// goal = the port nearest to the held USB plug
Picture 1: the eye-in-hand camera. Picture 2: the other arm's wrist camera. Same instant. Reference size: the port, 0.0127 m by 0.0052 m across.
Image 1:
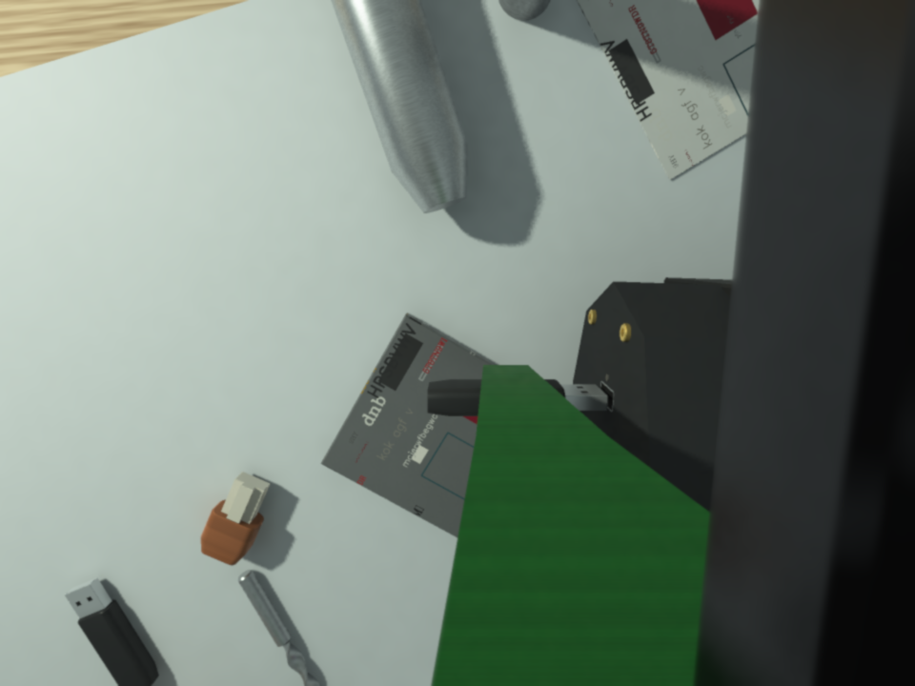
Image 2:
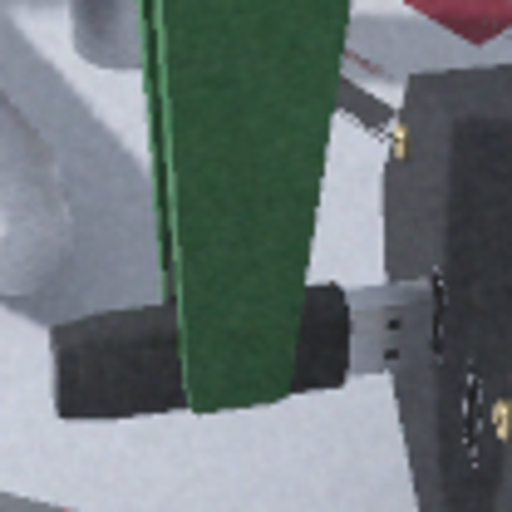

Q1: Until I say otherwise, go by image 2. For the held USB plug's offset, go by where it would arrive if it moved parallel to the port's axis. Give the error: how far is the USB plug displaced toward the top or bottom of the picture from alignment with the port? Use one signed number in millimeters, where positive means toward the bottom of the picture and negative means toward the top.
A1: +1.0 mm
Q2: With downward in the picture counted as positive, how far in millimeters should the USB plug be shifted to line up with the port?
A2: -1.0 mm
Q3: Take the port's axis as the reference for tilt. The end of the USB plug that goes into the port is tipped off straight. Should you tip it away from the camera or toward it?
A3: toward
